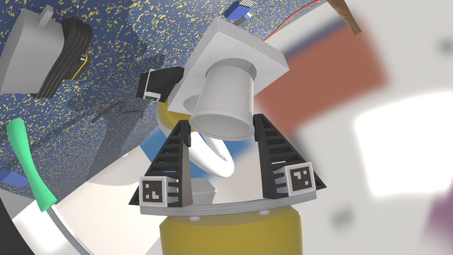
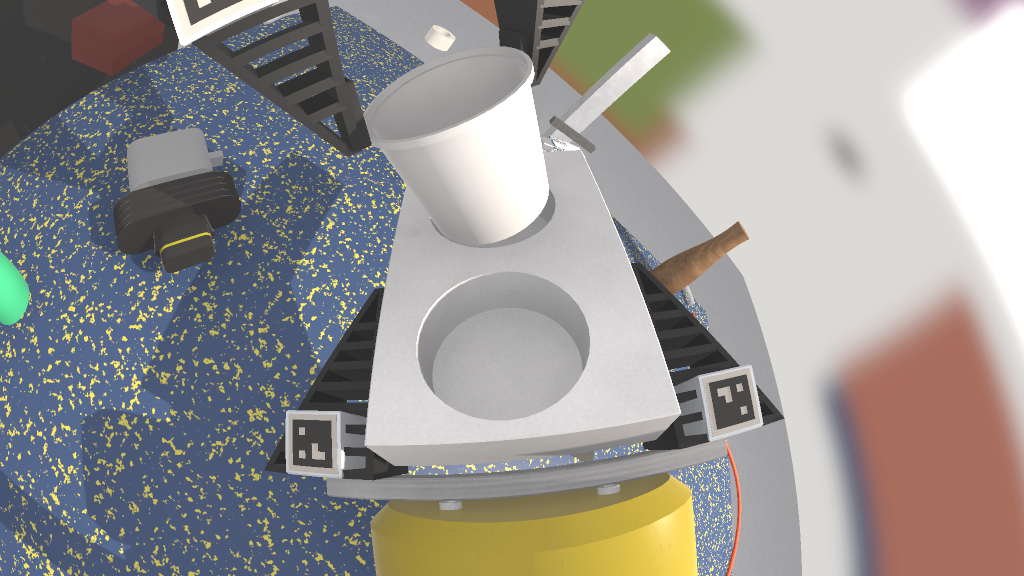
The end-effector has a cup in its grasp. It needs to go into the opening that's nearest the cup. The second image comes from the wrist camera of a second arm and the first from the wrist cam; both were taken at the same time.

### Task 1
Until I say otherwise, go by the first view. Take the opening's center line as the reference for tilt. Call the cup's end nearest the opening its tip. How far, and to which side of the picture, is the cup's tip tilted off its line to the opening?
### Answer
13° to the right
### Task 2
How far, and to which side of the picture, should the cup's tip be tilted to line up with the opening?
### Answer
13° to the left
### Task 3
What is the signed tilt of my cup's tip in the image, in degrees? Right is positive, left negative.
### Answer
13°
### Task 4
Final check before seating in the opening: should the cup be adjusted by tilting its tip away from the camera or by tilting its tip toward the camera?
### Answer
It should be adjusted by tilting its tip 2° toward the camera.
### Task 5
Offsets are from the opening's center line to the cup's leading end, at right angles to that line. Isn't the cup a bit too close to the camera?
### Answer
No
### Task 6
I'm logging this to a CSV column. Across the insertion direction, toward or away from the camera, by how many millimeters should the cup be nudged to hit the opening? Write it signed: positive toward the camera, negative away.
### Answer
1.6
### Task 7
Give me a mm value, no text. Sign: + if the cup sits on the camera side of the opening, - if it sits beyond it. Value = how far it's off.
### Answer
-1.6
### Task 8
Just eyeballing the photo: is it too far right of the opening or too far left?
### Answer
It's too far left.
